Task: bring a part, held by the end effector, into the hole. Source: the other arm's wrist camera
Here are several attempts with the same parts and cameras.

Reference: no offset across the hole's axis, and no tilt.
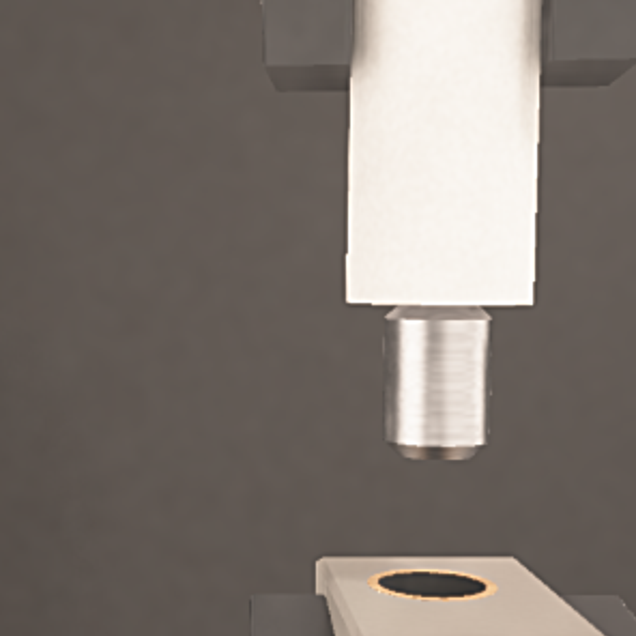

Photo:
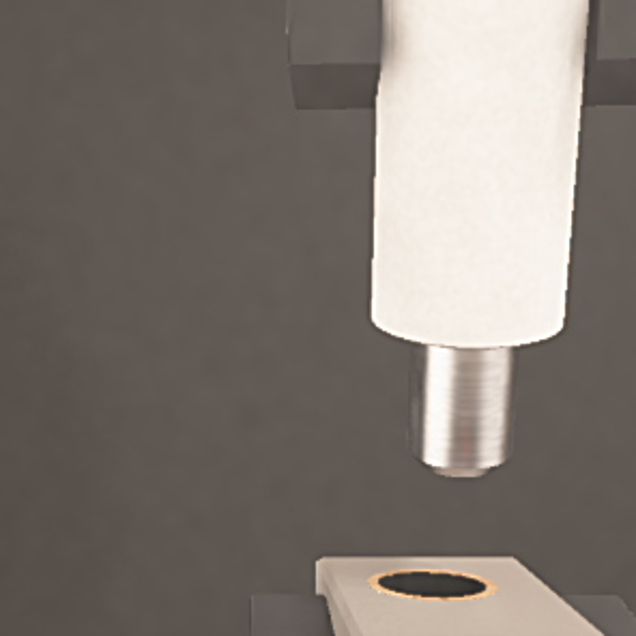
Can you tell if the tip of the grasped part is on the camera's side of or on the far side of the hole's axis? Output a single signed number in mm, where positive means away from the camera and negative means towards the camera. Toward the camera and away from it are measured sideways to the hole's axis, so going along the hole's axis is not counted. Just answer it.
1.4
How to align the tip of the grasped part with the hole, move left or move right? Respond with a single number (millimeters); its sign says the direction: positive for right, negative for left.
-2.1
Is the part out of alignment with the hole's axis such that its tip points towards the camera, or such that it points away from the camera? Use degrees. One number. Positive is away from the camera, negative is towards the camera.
15

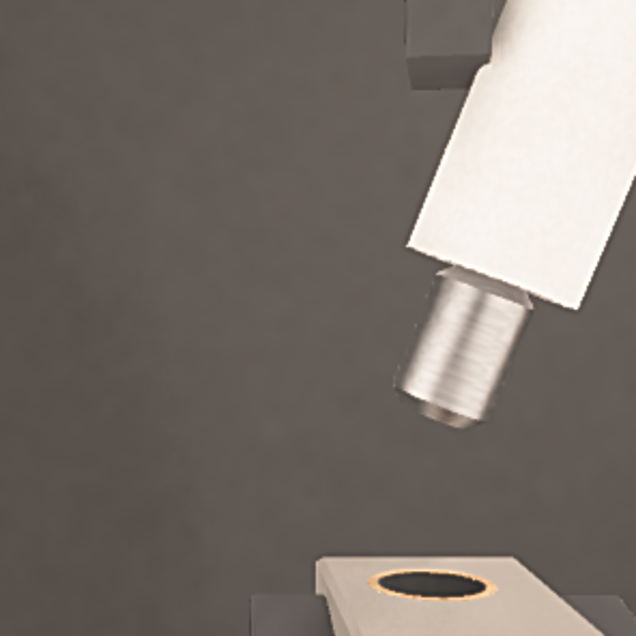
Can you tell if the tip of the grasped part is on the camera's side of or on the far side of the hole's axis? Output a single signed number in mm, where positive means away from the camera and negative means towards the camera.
4.0
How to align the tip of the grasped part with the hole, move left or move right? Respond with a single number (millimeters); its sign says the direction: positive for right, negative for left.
0.2

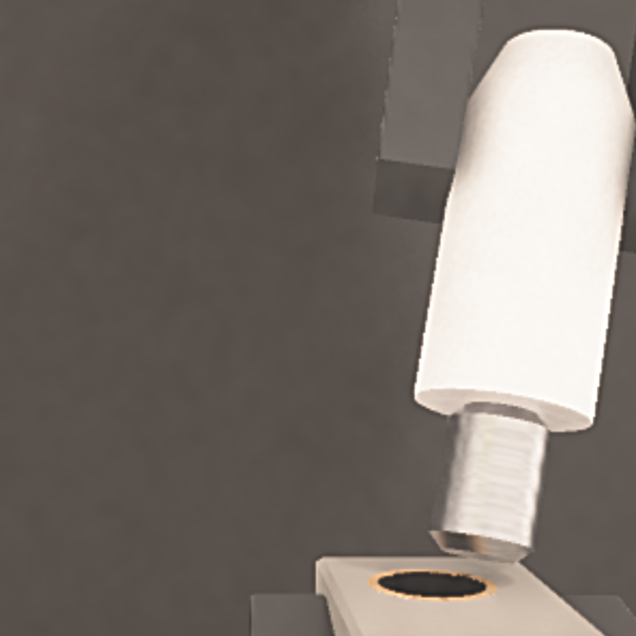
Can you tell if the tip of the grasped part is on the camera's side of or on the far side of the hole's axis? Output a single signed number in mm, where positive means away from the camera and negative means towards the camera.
1.4
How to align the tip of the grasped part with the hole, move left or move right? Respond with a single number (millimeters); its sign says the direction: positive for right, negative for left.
-4.2
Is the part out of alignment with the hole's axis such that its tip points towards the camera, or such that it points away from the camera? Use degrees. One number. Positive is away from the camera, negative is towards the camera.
-17

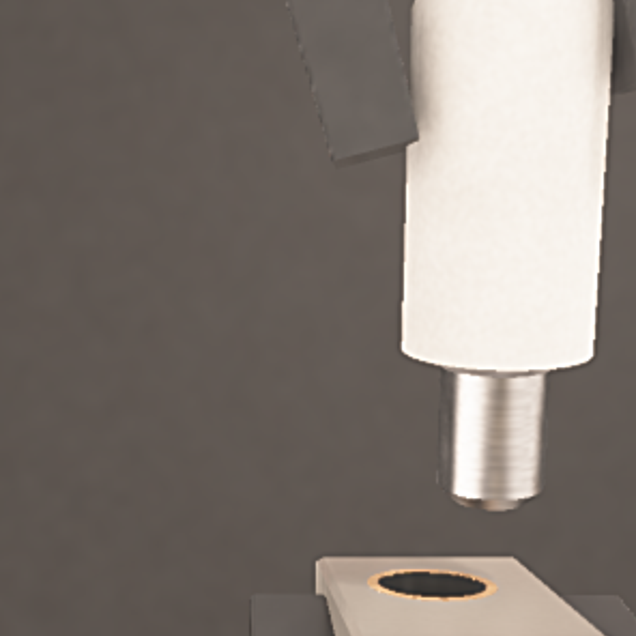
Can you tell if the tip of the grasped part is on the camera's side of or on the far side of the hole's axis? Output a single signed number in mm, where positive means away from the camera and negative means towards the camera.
1.3
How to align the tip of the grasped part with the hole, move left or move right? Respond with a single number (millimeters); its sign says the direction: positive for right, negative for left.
-5.0
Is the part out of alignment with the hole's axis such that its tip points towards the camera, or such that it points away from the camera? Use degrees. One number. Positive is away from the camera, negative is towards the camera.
8

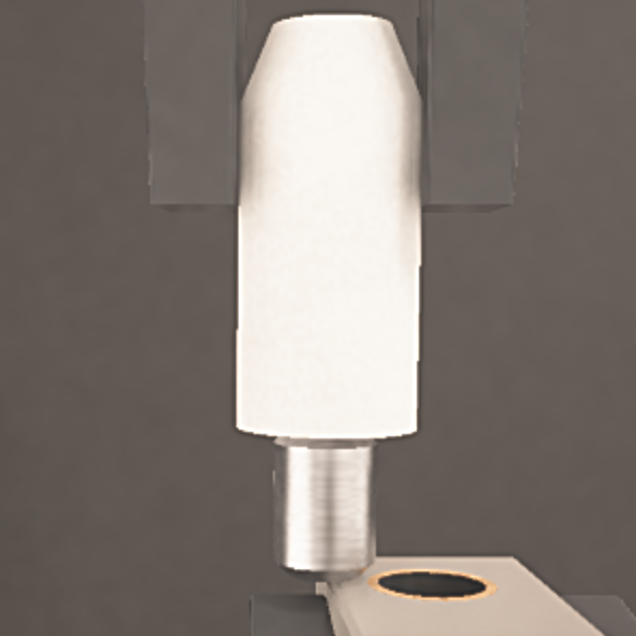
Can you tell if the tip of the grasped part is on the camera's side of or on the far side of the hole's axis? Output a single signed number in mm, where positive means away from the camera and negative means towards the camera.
0.3
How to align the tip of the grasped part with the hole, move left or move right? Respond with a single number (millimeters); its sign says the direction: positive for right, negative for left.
10.0
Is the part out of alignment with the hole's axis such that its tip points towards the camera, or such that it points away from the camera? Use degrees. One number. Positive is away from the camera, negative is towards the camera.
0
